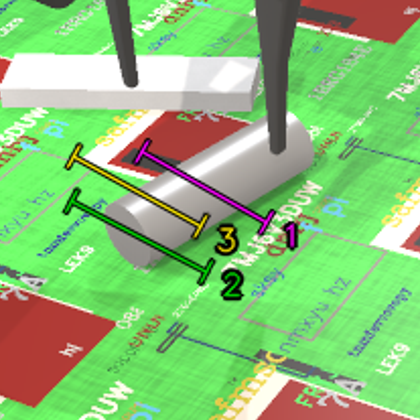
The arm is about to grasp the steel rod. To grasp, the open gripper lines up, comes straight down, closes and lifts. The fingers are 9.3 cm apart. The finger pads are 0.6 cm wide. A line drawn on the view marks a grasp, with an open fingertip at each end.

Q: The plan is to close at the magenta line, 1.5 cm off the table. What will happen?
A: It's held firmly, and lifts cleanly.
